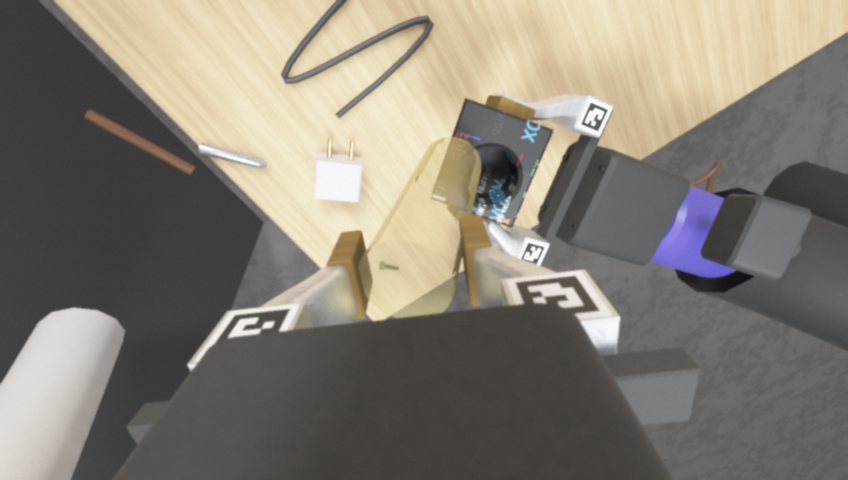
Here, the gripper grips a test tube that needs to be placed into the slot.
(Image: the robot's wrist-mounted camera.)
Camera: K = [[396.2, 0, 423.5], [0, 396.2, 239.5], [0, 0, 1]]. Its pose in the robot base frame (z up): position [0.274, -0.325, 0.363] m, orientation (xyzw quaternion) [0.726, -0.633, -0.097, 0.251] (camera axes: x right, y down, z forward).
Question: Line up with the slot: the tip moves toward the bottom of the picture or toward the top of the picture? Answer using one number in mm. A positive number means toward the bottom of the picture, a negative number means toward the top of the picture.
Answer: 6.6
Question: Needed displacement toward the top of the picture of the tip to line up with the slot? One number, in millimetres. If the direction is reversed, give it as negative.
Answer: -6.6
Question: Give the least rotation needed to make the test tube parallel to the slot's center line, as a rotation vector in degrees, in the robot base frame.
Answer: [3, 16, -6]
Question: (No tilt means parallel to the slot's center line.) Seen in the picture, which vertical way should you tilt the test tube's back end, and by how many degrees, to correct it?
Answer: Up, 16°
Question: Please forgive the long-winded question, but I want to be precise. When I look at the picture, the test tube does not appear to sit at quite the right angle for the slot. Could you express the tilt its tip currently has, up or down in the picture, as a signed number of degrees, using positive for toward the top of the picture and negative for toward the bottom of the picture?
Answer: +16°
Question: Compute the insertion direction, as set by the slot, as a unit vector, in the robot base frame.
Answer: [-0.19, -0.30, -0.93]
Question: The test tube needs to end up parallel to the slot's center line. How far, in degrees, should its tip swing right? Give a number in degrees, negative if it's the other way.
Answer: -6
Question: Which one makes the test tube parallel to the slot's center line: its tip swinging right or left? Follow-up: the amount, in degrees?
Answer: Left, 6 degrees
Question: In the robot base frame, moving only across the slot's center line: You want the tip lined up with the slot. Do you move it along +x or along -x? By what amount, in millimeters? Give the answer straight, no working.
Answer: -x, 2.6 mm
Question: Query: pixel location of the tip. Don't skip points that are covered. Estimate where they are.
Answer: [451, 165]
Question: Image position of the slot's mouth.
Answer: [489, 177]
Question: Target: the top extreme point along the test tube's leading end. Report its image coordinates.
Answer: [451, 139]
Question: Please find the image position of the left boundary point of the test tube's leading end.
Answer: [425, 164]
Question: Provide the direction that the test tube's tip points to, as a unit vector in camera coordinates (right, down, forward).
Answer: [0.20, -0.51, 0.83]
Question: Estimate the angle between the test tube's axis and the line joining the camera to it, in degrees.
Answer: 22 degrees
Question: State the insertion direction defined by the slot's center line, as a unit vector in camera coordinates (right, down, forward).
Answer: [0.09, -0.27, 0.96]
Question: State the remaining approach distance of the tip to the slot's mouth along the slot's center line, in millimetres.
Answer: Hard to tell when looking along the axis: about 3 to 25 mm. A side view would settle it.
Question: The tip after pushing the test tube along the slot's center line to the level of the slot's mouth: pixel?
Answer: [452, 163]
